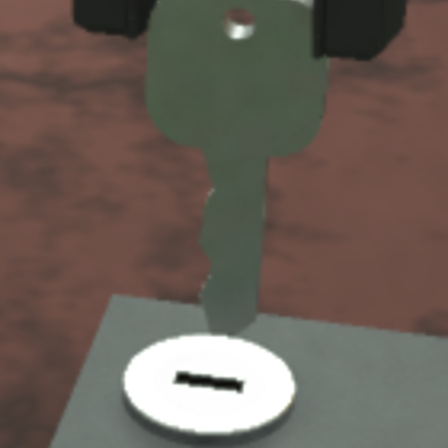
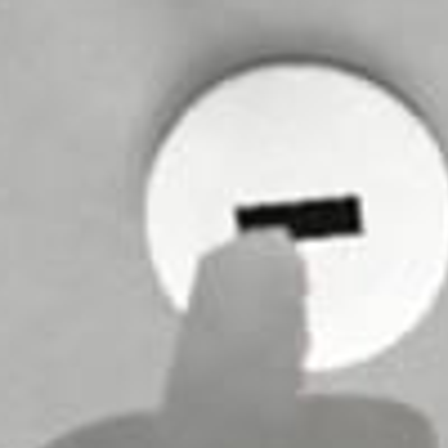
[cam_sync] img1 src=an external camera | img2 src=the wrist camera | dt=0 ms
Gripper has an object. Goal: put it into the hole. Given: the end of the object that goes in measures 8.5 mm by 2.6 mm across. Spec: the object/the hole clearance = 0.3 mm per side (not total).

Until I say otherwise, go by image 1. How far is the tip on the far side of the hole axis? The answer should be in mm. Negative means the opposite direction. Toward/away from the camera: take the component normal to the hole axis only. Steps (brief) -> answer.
Image 1: tip at (222, 331), hole at (209, 382)
Image 2: tip at (267, 249), hole at (299, 220)
Let g be the gap along the axis, d the offset away from image 1's camera, and s the offset to the right in image 1
s ≈ 1.3 mm
In image 1 it looks 6.3 mm out along the axis: 0.83 g + 0.56 d = 6.3
In image 2 it looks 2.1 mm out along the axis: 0.35 g + 0.87 d + 0.35 s = 2.1
Solving: g = 8.7 mm, d = -1.6 mm
=> -1.6
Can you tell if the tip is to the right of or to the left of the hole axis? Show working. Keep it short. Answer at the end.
Tip at (222, 331), hole at (209, 382)
Gap along the axis ≈ 8.8 mm
Pushed straight in, it lands at (219, 390)
Its miss has a component of 10.5 px to the right
Scale that way ≈ 7.83 px/mm
Offset = 10.5 / 7.83 = 1.3 mm
=> right
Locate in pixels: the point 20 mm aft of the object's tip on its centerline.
(230, 193)
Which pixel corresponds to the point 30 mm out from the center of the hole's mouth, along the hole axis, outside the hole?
(220, 176)
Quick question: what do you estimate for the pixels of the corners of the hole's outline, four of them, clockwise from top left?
(176, 370), (246, 379), (242, 393), (171, 384)
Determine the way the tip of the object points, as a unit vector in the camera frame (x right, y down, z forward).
[-0.05, 0.89, 0.45]
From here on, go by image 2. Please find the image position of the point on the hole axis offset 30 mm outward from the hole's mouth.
(276, 413)
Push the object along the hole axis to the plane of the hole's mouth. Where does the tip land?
(274, 202)
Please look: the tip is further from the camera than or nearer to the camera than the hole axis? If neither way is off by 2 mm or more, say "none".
none
